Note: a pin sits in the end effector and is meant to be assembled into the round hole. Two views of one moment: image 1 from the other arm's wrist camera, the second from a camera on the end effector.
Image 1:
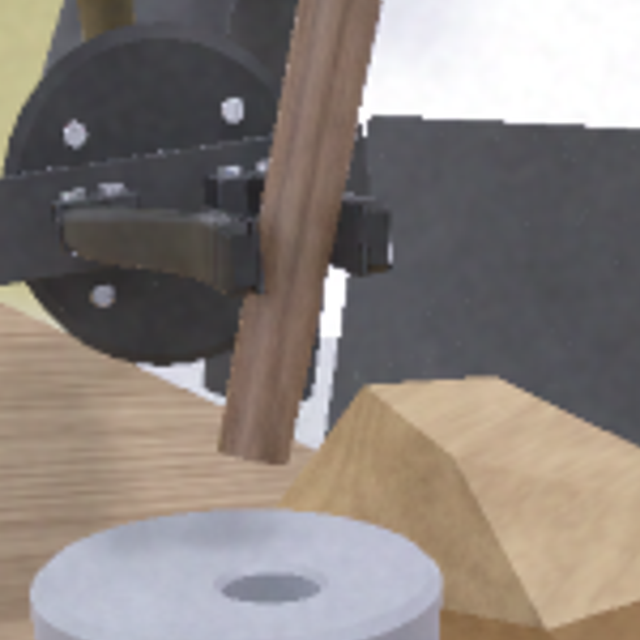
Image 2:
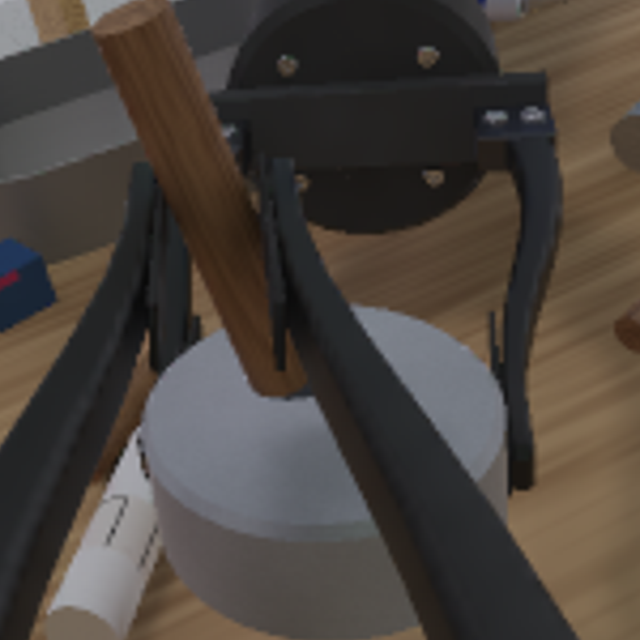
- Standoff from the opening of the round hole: 11 mm
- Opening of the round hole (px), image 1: (271, 582)
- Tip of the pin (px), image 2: (283, 371)
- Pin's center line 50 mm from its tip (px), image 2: (138, 34)
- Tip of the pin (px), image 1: (252, 455)
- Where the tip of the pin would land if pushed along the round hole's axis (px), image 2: (291, 442)

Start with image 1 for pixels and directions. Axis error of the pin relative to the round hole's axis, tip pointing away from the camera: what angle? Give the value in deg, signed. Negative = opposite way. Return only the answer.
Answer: -4.9

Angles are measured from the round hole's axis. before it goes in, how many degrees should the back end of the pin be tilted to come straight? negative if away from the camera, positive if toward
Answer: +4.9°

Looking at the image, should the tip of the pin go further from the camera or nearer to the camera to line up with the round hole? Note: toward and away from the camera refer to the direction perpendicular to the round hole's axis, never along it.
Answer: Nearer
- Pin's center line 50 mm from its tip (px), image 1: (337, 19)

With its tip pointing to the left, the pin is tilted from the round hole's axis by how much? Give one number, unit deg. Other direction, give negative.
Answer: +12.4

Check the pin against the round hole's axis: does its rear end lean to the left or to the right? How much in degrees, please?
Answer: Right, 12.4°
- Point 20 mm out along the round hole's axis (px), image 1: (267, 413)
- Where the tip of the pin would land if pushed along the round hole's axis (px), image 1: (254, 541)
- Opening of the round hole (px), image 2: (291, 370)
